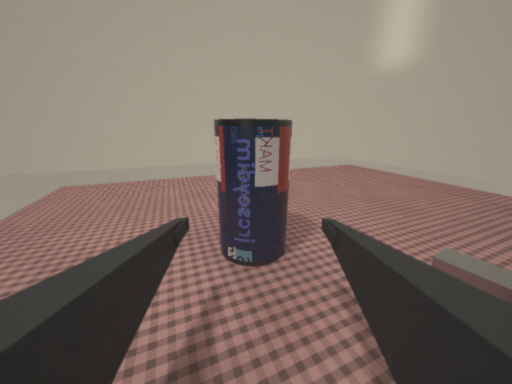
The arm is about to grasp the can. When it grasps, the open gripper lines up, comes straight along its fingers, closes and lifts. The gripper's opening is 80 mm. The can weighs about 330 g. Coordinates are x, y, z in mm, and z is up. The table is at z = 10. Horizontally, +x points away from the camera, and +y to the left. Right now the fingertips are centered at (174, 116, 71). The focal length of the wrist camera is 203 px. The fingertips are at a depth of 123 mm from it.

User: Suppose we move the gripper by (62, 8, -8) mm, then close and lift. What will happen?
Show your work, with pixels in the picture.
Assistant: Open fingertips: (202, 200) and (290, 201)
Their height above the table: 53 mm
Way in: clear.
The fingers overlap it by 23 mm from their tips.
Width at the pads: 61 mm
Once gripped, the pads press on it about 20° from head-on.
Weight: about 330 g
Center of mass: (253, 189)
The pads can hold that.
Answer: It's held firmly, and lifts cleanly.

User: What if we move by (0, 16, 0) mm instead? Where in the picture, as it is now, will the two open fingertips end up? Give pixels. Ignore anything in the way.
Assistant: (162, 222) and (294, 223)

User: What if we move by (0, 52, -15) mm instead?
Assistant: (109, 243) and (236, 244)

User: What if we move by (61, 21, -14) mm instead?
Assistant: (188, 206) and (276, 207)

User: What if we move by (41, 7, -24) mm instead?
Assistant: (198, 227) and (294, 227)

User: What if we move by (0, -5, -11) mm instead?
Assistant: (199, 238) and (328, 239)

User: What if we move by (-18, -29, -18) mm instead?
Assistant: (234, 267) and (380, 268)

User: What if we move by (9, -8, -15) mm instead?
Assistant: (207, 236) and (327, 237)

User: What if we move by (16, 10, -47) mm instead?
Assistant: (187, 270) and (294, 270)
